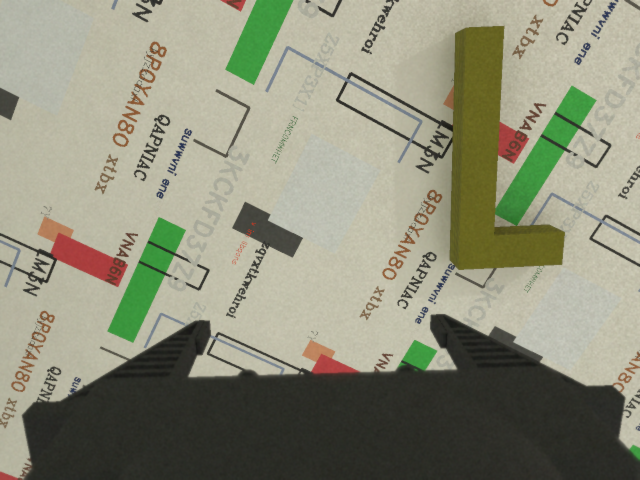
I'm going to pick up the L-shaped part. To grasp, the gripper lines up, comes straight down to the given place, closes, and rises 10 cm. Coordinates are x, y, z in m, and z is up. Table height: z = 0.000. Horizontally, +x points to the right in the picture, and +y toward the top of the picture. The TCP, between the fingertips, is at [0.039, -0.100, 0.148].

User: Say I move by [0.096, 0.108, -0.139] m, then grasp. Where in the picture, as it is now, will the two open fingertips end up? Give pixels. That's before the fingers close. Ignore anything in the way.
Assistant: [421, 35] and [552, 34]

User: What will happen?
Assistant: It's held firmly, and lifts cleanly.

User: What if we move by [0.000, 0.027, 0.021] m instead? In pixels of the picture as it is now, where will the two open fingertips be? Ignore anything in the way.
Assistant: [190, 271] and [453, 264]

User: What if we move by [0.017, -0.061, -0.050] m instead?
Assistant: [275, 401] and [432, 396]

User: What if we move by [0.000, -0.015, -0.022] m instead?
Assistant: [223, 337] and [413, 332]

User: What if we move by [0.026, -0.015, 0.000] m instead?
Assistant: [290, 366] and [503, 360]

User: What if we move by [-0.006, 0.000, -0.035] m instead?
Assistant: [210, 290] and [393, 285]

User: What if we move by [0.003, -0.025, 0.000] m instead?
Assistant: [224, 393] and [435, 387]

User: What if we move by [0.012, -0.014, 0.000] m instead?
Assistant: [248, 364] and [462, 358]

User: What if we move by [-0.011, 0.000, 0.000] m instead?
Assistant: [178, 327] and [398, 321]
